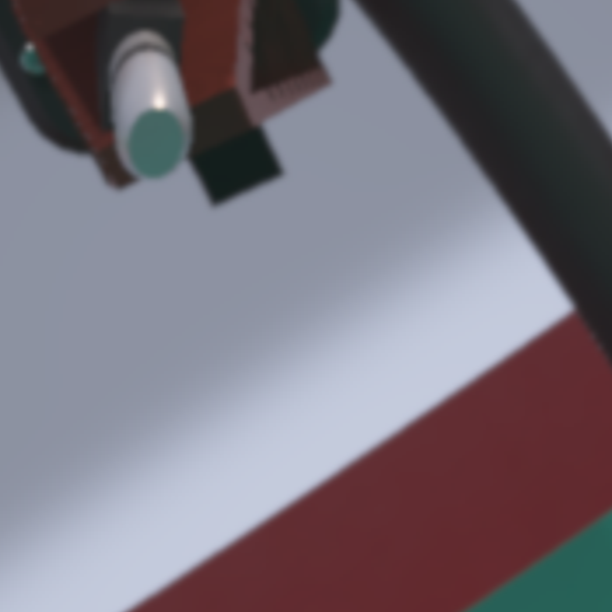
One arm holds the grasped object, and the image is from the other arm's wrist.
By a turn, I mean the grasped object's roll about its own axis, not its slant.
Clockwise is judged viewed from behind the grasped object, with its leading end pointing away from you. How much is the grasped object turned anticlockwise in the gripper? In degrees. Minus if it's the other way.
+29.7
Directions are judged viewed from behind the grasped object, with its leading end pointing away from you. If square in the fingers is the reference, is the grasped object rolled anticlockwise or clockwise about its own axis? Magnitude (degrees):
29.7 degrees anticlockwise
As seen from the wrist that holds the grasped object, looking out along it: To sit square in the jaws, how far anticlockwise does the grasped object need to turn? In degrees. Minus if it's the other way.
-29.7
